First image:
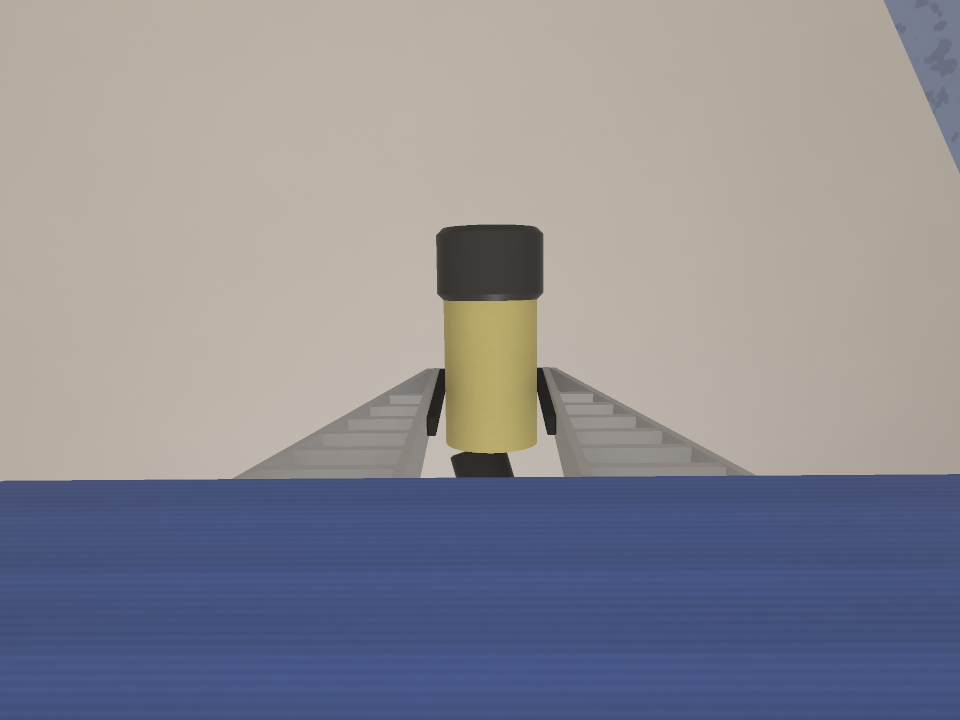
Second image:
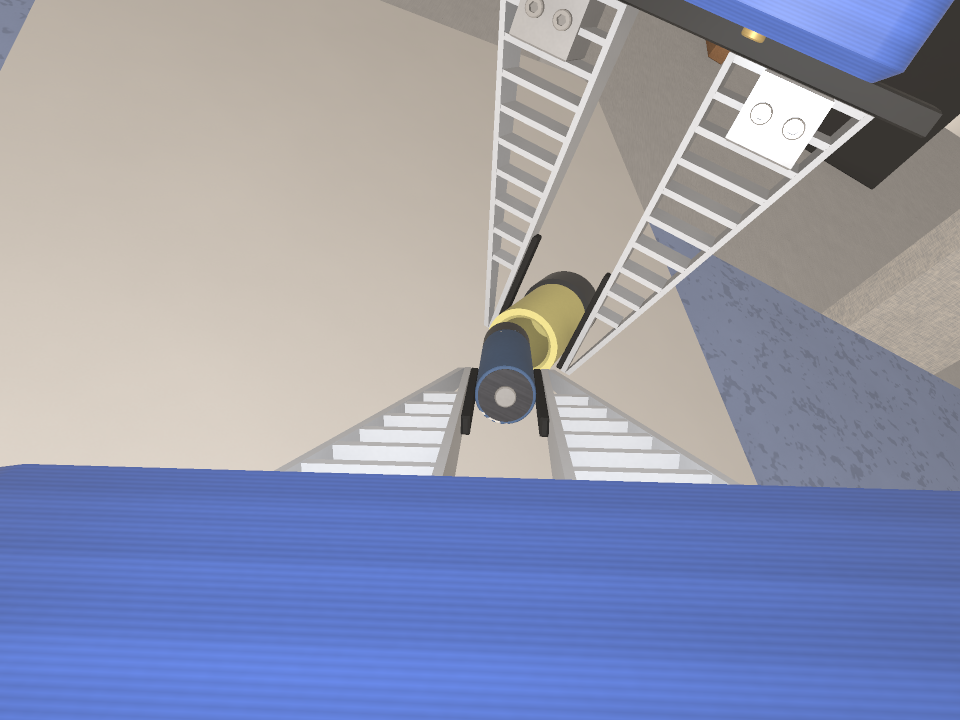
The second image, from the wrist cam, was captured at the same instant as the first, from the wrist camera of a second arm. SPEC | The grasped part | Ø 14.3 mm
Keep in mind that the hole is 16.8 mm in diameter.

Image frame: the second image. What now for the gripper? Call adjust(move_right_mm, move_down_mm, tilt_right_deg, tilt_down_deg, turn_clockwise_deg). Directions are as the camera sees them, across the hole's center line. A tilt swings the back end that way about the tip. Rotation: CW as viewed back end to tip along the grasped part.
adjust(4.1, 0.3, -20, 5, 0)

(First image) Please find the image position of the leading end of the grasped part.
(476, 448)

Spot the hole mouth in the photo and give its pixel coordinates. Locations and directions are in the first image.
(491, 440)

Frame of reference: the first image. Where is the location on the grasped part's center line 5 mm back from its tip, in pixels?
(482, 467)

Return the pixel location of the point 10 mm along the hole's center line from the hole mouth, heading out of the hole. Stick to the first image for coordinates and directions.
(492, 479)

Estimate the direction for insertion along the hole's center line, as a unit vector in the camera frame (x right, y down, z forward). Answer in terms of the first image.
[-0.01, -0.99, -0.12]

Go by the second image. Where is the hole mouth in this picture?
(521, 344)

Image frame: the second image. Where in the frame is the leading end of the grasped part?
(506, 344)

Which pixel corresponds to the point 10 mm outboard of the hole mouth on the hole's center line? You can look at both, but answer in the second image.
(510, 354)

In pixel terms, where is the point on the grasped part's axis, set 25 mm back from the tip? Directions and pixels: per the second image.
(506, 366)

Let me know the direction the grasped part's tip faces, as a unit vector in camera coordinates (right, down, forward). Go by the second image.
[0.05, -0.26, 0.96]

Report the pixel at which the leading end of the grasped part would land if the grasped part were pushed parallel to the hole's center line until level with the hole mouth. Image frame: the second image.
(509, 342)

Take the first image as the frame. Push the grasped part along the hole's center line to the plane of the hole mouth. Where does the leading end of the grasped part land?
(476, 439)

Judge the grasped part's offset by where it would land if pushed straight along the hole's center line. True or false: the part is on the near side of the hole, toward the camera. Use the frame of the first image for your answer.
False

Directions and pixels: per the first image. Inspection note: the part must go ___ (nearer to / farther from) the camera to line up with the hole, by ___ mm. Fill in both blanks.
Nearer to, 1.5 mm
